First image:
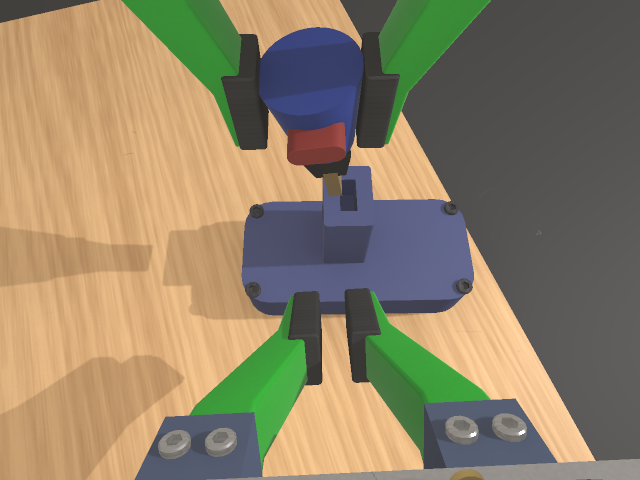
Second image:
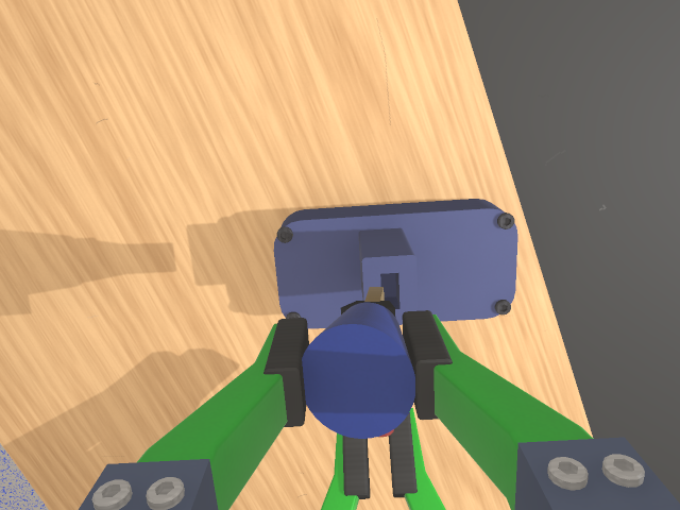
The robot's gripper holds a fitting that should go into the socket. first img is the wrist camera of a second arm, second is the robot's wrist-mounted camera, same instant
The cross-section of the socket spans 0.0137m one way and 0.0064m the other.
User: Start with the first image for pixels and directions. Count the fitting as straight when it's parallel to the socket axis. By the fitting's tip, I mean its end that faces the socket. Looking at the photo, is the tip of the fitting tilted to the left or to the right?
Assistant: To the right.
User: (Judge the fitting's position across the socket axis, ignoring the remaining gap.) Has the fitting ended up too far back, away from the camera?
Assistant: No
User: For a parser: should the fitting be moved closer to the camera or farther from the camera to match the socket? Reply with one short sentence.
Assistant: It should be moved farther from the camera.
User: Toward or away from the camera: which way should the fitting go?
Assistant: Away from the camera
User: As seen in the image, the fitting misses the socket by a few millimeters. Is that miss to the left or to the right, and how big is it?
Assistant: To the left, 5 mm
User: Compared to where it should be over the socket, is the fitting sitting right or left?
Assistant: left
